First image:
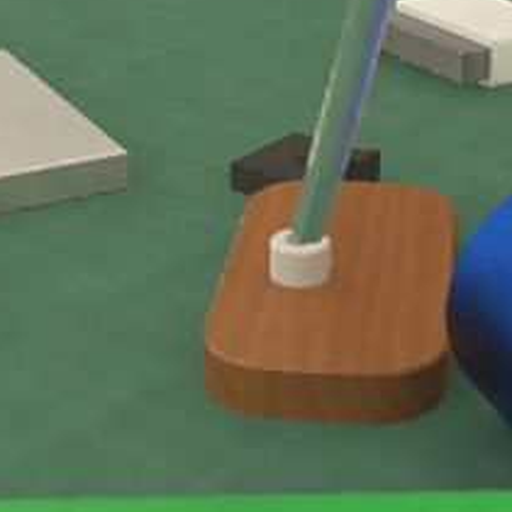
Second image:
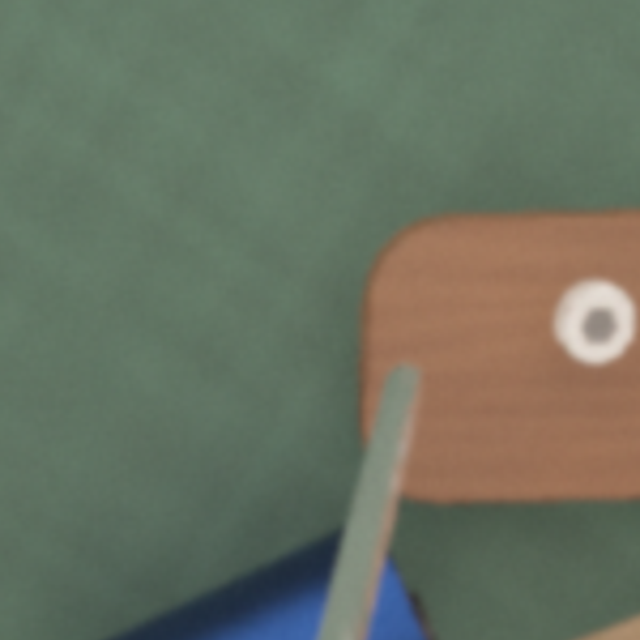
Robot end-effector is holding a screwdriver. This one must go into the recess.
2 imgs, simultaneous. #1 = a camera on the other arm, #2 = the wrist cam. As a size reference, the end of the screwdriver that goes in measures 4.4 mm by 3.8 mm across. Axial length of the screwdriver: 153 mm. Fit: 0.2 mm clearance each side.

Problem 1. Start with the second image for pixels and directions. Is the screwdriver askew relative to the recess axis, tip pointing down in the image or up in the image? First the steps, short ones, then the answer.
Tip at (405, 380)
50 mm back along its center line: (349, 607)
If it were straight, that would be at (469, 485)
The difference has a component of 128.8 px down in the image
At about 11.12 px/mm, that's 128.8 / 11.12 = 11.6 mm
Its rear end leans asin(11.6 / 50) = 13° that way, so its tip points up in the image
Answer: up
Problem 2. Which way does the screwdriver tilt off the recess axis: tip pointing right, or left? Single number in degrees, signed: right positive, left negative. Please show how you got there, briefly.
Tip at (405, 380)
50 mm back along its center line: (349, 607)
If it were straight, that would be at (469, 485)
The difference has a component of 107.4 px left
At about 10.88 px/mm, that's 107.4 / 10.88 = 9.9 mm
Its rear end leans asin(9.9 / 50) = 11° that way, so its tip points right
Answer: +11
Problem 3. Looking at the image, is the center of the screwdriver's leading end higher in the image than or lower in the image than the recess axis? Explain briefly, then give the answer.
Tip at (405, 380), recess at (599, 326)
Gap along the axis ≈ 11.6 mm
Pushed straight in, it lands at (394, 362)
Its miss has a component of 36.5 px down in the image
Scale that way ≈ 9.22 px/mm
Offset = 36.5 / 9.22 = 4.0 mm
Answer: lower
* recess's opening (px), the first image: (300, 239)
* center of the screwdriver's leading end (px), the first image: (307, 234)
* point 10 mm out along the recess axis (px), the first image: (300, 171)
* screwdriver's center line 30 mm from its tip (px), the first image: (367, 16)
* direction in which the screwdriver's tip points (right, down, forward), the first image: [-0.19, 0.73, 0.66]
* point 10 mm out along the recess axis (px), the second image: (618, 340)
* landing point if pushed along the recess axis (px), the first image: (307, 320)
